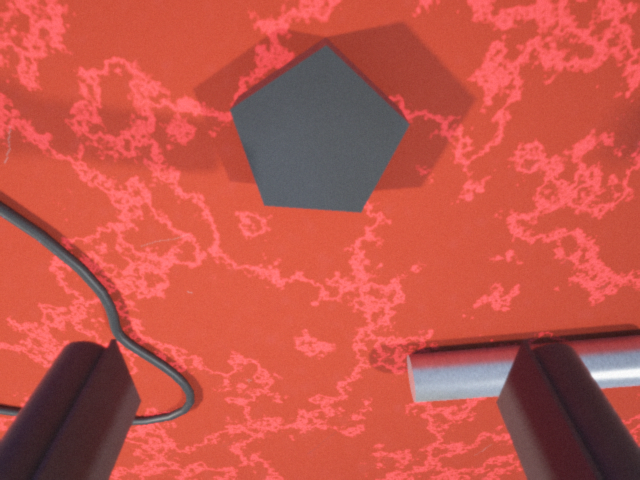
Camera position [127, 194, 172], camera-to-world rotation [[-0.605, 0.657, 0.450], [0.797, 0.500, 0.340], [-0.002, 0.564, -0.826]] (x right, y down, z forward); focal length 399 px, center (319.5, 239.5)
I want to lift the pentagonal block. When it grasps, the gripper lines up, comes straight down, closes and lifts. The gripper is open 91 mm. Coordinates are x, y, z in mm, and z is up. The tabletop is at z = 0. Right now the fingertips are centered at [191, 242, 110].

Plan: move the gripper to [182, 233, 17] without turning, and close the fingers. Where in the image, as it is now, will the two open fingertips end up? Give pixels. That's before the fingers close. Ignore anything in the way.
[205, 164] and [424, 165]

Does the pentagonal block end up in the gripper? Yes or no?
Yes

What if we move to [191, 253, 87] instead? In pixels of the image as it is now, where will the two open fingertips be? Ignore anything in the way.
[194, 317] and [498, 319]

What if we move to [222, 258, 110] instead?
[140, 446] and [455, 447]

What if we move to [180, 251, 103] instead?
[191, 338] and [556, 339]

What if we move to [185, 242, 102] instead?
[153, 330] and [516, 332]

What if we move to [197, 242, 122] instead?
[99, 428] and [508, 430]

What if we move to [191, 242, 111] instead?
[126, 372] and [507, 374]

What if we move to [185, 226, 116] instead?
[54, 348] and [493, 350]

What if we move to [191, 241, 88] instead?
[156, 304] and [474, 305]
